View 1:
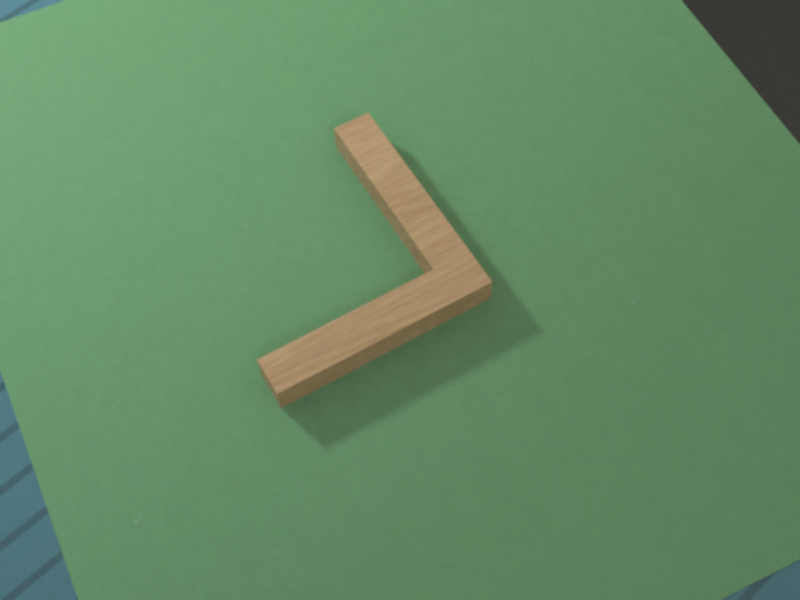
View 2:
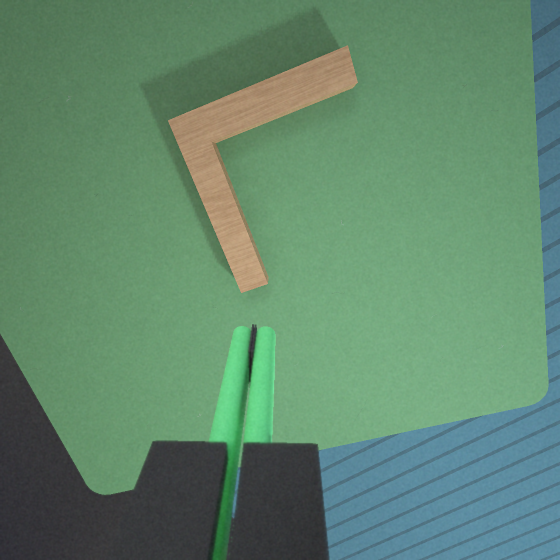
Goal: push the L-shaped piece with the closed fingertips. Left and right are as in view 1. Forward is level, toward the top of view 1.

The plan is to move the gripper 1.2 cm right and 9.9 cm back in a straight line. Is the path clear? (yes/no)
yes
